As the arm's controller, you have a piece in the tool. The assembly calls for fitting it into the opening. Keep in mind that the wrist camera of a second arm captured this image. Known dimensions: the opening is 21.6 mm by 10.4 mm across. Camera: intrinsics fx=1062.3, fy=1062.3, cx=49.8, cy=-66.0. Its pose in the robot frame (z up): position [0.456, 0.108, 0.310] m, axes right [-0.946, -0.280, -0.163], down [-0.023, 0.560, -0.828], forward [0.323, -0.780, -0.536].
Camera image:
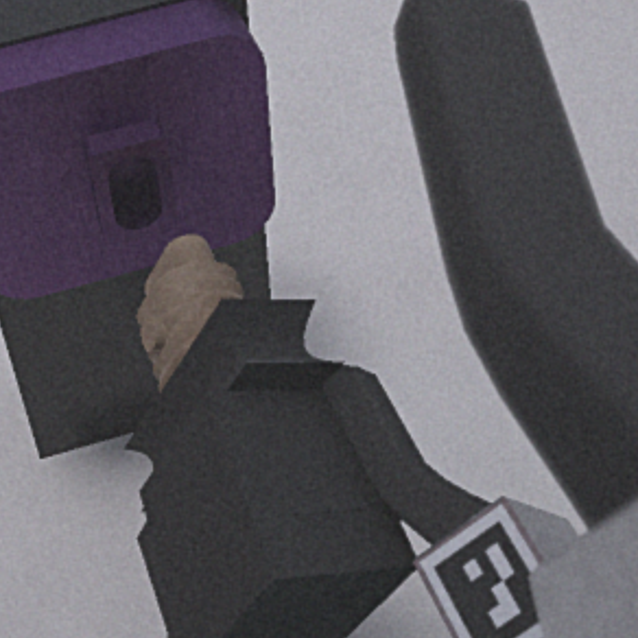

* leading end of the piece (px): x=174, y=264
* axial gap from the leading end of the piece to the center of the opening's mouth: 12 mm
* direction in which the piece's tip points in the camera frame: [-0.21, -0.60, 0.78]
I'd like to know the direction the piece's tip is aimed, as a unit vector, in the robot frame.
[0.46, -0.88, 0.11]
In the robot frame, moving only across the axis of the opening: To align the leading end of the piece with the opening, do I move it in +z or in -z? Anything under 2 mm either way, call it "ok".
+z
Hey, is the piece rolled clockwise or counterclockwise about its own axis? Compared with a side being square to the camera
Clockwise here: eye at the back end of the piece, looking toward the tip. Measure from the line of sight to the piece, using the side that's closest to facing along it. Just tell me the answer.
clockwise
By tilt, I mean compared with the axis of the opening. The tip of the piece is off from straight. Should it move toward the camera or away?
away
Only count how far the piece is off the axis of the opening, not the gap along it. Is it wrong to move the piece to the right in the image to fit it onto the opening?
Yes
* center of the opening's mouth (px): x=135, y=193
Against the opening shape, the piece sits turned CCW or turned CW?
CW
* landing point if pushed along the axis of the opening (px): x=158, y=222
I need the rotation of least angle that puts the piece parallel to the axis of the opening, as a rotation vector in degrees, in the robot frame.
[6, 3, 0]
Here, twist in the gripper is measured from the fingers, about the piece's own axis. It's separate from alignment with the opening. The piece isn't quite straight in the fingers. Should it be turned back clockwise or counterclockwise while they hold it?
It should be turned back clockwise, 25 degrees.
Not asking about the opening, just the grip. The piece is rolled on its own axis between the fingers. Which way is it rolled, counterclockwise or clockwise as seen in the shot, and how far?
Counterclockwise, 25°
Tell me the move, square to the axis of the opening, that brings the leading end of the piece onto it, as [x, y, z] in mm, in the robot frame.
[3.5, 1.8, 10.4]
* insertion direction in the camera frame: [-0.19, -0.51, 0.84]
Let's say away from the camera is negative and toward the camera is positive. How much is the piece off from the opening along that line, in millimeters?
-11 mm
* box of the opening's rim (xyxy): [107, 156, 162, 229]
